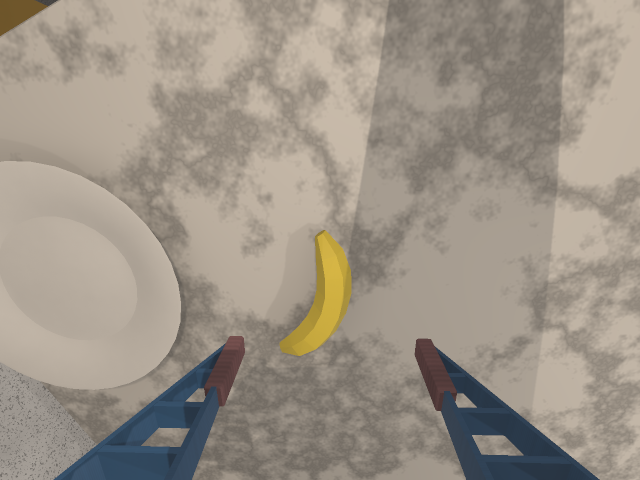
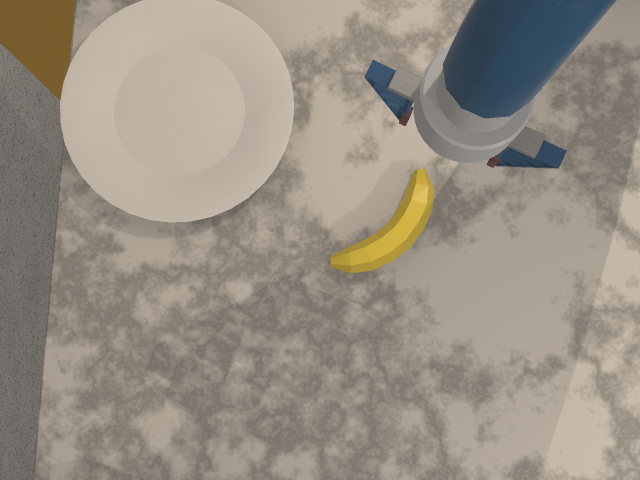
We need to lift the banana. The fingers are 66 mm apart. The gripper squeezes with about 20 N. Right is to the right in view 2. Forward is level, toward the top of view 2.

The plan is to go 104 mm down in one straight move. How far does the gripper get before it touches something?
All the way
